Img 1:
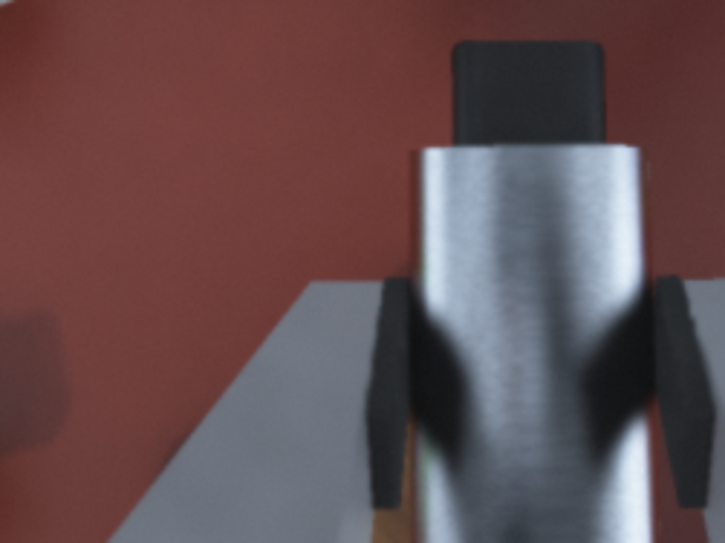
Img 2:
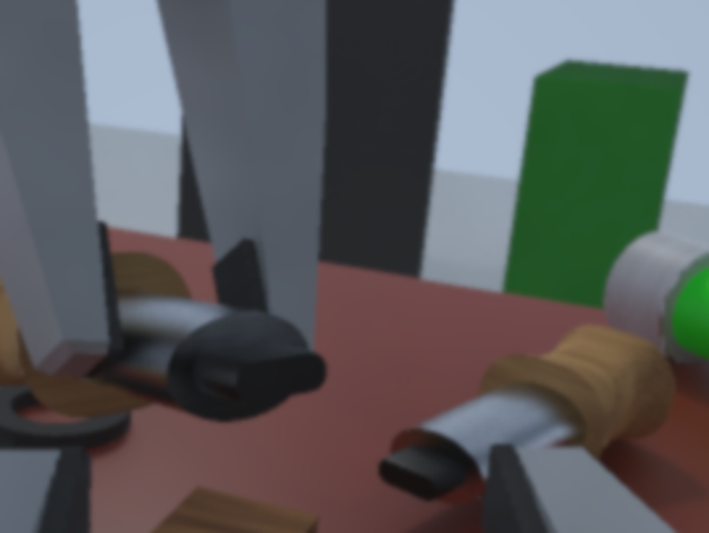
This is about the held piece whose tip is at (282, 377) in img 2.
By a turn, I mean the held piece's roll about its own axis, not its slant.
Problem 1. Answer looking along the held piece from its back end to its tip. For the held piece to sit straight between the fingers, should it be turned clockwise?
no

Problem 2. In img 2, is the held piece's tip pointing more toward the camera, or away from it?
toward
